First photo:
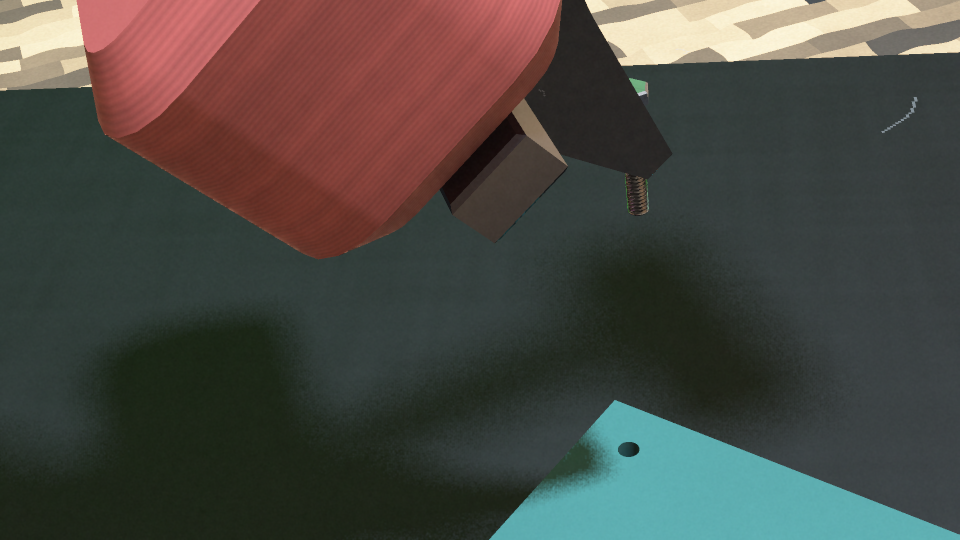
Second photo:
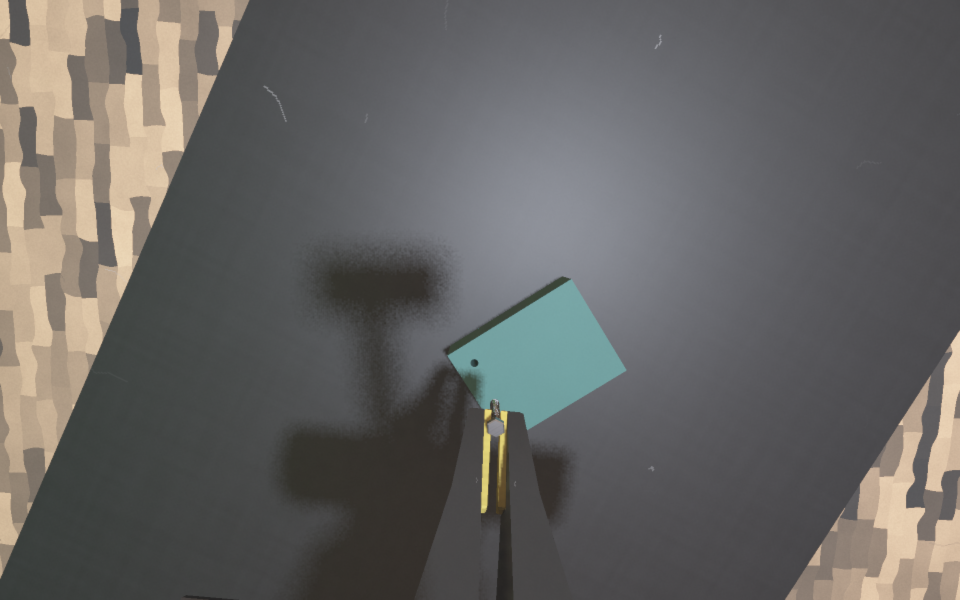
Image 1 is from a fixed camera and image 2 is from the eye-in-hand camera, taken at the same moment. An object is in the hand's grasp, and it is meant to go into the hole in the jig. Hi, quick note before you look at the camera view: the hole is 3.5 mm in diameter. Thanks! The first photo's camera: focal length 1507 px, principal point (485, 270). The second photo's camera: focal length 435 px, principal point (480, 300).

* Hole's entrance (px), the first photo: (628, 449)
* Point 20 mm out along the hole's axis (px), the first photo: (623, 355)
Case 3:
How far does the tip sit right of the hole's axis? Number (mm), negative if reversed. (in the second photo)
+6.8
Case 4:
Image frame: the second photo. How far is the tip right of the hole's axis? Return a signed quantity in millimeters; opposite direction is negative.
+6.8
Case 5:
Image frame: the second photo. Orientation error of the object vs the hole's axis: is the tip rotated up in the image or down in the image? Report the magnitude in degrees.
Up, 1°
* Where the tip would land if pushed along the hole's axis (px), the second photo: (490, 362)
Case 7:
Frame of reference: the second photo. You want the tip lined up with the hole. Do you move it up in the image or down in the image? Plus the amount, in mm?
Down, 0.4 mm
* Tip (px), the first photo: (638, 210)
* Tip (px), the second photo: (494, 403)
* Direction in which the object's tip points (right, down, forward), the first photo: [0.12, 0.80, 0.59]
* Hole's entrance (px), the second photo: (474, 363)
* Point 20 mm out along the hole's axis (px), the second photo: (474, 376)
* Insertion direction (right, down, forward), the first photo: [0.10, 0.79, 0.60]
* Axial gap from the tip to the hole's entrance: 51.2 mm
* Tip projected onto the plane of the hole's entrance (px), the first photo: (650, 475)
